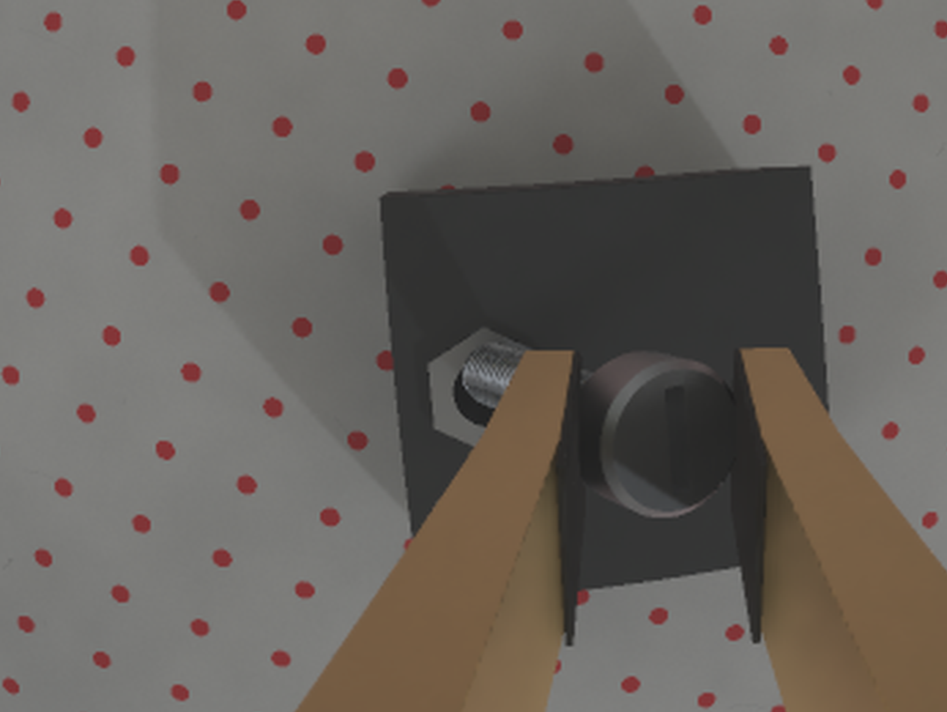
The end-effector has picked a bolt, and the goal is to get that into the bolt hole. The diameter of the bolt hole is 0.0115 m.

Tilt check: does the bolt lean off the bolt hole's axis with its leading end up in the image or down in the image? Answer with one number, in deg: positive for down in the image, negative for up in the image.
1
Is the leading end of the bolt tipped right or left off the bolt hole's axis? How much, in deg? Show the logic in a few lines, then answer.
Leading end at (490, 373)
50 mm back along its center line: (667, 437)
If it were straight, that would be at (519, 457)
The difference has a component of 153.3 px right
At about 8.9 px/mm, that's 153.3 / 8.9 = 17.2 mm
Its back end leans asin(17.2 / 50) = 20° that way, so its leading end points left
Final answer: left, 20°
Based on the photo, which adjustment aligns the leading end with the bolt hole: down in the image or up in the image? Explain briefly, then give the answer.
Leading end at (490, 373), bolt hole at (489, 392)
Gap along the axis ≈ 1.7 mm
Pushed straight in, it lands at (489, 371)
Its miss has a component of 21.4 px up in the image
Scale that way ≈ 6.11 px/mm
Offset = 21.4 / 6.11 = 3.5 mm
Final answer: down
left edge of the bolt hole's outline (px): (453, 392)
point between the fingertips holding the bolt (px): (657, 432)
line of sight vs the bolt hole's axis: 12°
